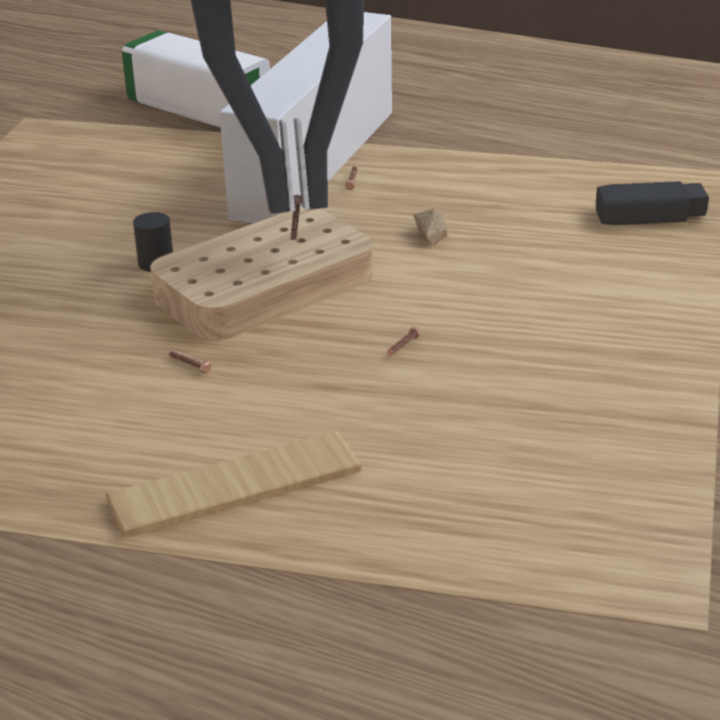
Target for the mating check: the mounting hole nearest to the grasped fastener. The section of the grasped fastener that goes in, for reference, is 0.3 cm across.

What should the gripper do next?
Tilt the grasped fastener's upper end 8 degrees left, pivoting on its leading end. Move the grasped fastener 0.9 mm left. Then guide it straight in.
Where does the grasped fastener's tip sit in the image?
(293, 238)
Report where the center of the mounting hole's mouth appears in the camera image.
(292, 261)
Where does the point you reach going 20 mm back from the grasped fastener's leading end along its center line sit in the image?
(297, 197)
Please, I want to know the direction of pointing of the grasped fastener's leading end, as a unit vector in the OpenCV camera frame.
[-0.12, 0.84, 0.52]
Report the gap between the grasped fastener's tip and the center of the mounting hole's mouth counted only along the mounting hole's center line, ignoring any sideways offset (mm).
11.2 mm
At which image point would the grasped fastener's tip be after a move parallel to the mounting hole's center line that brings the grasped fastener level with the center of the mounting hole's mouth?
(294, 261)
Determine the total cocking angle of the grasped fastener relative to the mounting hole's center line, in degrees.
8 degrees
